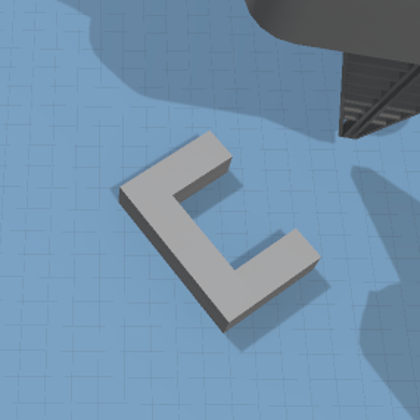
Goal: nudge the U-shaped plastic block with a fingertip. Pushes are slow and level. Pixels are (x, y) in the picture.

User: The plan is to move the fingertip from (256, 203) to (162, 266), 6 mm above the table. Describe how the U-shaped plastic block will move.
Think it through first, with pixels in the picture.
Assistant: In the picture, it goes mostly left.
The center of mass is at (207, 234).
The push's line passes through the center of mass.
Pushing left, through the center of mass, slides it with almost no turn.
Answer: It slides along with almost no turn.
